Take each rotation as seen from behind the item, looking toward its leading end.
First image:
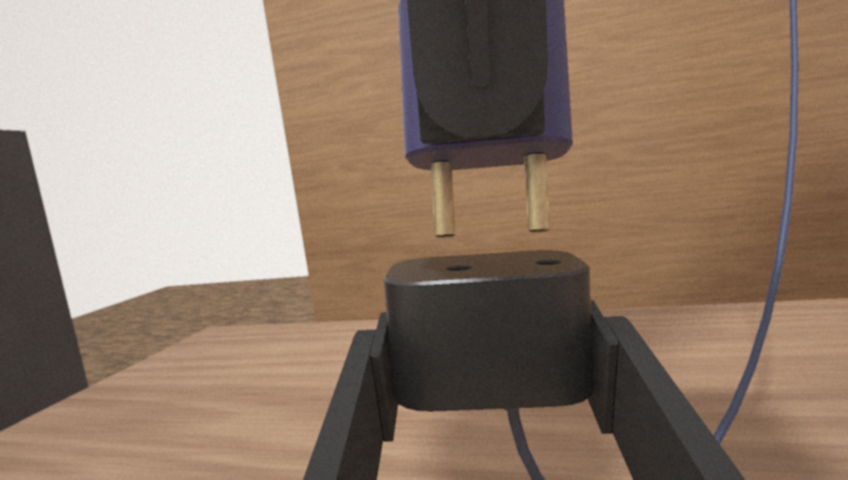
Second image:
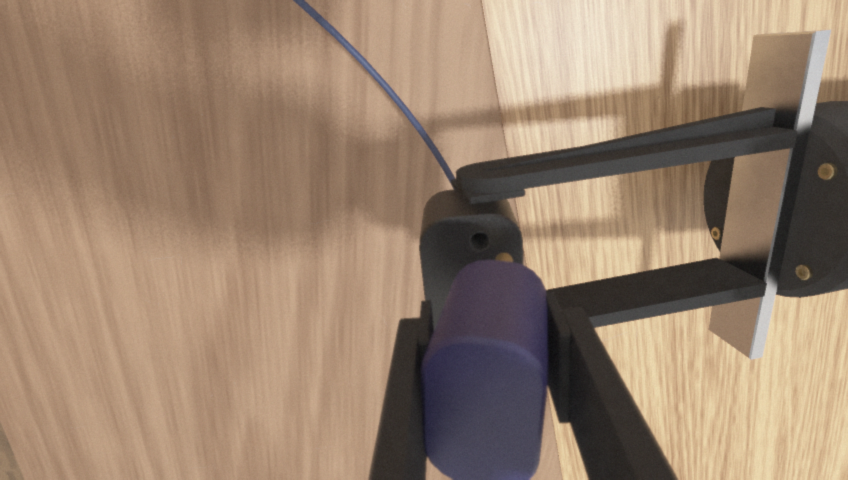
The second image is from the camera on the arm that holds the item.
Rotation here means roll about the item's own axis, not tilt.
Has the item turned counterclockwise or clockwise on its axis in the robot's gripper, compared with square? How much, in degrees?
5.1° clockwise
